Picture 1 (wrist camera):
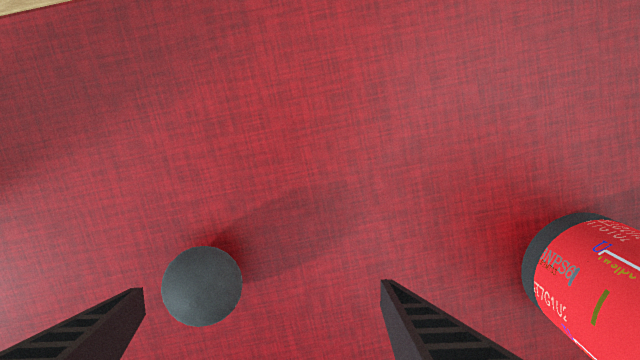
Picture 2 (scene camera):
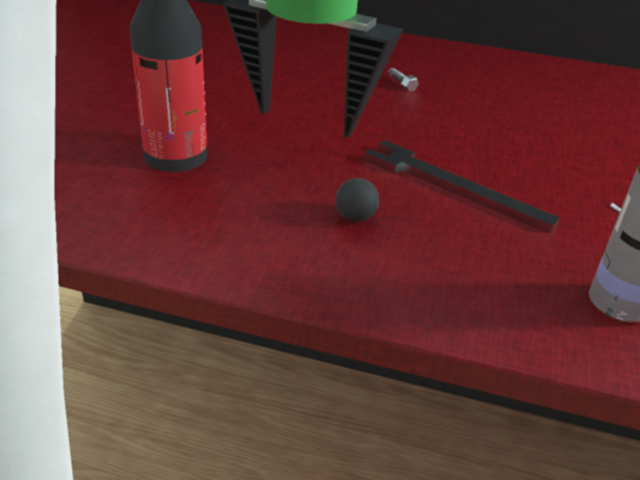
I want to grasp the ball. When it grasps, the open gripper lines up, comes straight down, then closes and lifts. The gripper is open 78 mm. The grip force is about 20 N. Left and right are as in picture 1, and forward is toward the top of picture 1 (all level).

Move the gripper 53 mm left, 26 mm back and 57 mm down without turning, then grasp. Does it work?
No

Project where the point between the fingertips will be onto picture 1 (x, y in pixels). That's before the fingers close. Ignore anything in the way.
(163, 291)
